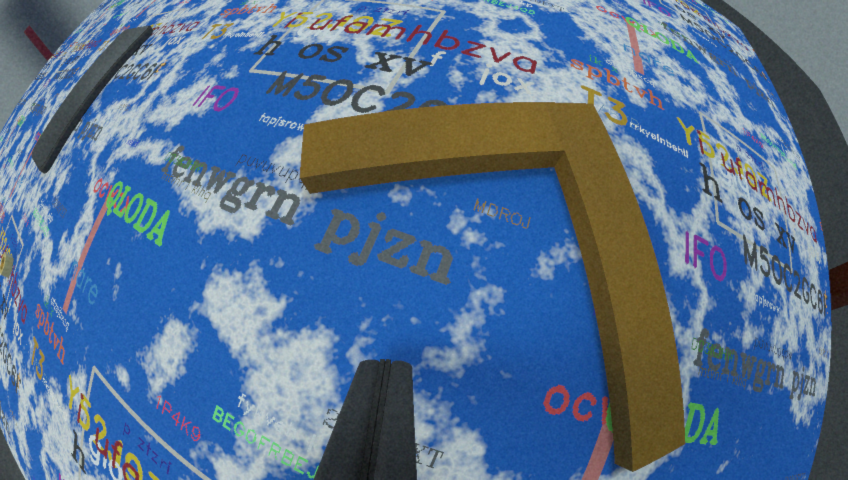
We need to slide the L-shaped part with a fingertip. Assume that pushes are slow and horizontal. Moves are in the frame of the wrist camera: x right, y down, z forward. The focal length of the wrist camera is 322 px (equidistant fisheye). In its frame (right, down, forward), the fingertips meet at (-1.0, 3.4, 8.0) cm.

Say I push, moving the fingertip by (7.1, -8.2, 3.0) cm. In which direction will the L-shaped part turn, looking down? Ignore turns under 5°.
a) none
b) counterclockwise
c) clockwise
c

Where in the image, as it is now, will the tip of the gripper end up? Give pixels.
(579, 117)

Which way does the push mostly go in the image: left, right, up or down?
up

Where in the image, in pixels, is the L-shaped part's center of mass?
(547, 213)

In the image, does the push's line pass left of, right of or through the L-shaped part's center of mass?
Left of it
